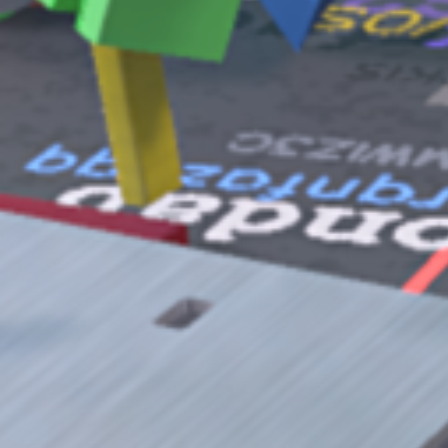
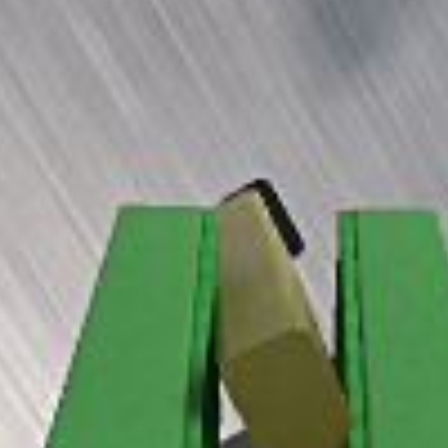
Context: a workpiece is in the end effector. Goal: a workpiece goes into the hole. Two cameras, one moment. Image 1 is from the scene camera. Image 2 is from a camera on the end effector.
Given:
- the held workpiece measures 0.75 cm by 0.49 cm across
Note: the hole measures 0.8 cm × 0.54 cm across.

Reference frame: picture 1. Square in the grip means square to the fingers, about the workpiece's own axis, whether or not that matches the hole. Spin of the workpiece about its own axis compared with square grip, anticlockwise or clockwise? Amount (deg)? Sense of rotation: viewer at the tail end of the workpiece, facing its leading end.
26.8 degrees anticlockwise
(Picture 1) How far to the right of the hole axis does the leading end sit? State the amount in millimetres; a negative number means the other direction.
-2
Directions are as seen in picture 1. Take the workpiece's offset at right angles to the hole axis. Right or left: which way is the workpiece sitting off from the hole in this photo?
left
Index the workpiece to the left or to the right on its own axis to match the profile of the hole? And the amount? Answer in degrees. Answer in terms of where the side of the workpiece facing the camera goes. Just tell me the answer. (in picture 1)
3.4 degrees right
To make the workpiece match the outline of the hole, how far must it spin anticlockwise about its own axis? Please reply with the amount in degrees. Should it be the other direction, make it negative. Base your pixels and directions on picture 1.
3.4
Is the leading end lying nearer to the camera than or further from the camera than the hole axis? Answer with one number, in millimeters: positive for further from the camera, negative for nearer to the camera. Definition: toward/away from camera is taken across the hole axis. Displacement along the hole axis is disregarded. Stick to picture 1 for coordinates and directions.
-2
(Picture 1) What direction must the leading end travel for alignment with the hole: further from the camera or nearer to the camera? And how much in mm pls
2 mm further
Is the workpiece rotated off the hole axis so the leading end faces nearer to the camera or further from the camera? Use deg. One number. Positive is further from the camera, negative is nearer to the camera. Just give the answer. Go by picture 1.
-1.9
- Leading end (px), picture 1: (152, 192)
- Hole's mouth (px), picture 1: (183, 313)
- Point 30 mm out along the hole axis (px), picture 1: (152, 97)
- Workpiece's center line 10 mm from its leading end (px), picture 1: (139, 118)
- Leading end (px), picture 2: (248, 243)
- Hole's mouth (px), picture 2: (261, 227)
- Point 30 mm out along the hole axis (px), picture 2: (269, 309)
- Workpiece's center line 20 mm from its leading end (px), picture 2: (264, 302)
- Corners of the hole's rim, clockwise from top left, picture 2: (213, 203), (265, 174), (309, 250), (257, 279)
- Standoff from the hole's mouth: 18 mm
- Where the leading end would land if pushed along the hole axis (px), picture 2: (246, 201)
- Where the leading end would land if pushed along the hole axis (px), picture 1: (172, 322)
